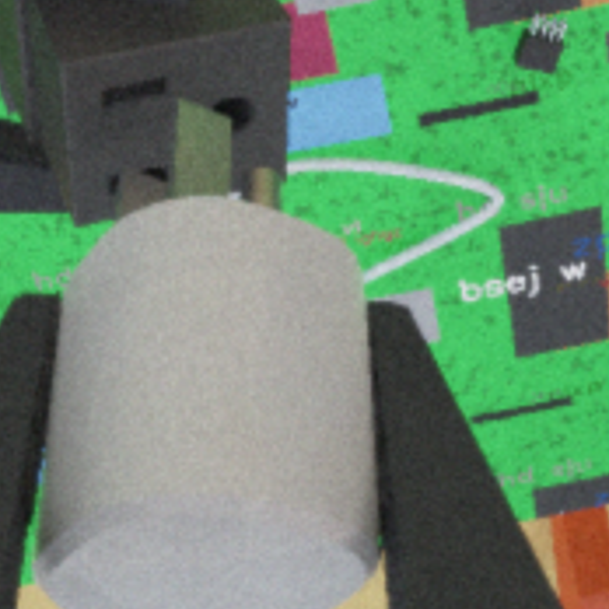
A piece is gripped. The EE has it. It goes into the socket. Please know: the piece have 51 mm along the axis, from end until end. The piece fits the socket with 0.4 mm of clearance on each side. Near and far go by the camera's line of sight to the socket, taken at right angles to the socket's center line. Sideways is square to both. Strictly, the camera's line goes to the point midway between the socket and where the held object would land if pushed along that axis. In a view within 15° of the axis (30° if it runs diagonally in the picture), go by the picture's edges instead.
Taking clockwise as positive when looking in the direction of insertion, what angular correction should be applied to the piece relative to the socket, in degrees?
-28°
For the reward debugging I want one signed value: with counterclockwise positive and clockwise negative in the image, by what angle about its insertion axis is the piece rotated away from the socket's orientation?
-28°
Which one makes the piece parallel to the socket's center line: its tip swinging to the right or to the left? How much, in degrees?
21 deg left
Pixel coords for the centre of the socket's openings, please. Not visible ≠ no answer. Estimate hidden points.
(181, 128)
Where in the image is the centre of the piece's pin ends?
(214, 160)
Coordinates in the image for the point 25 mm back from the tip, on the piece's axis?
(209, 347)
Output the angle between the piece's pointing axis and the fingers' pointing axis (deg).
13
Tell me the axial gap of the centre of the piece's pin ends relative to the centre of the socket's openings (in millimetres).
6.6
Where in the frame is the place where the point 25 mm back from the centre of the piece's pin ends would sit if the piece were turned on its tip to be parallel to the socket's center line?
(297, 314)
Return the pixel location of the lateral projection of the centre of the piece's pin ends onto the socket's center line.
(199, 164)
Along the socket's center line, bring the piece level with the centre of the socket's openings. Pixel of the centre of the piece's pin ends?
(196, 125)
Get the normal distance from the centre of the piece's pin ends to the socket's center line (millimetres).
1.8
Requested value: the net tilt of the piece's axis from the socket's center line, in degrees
21
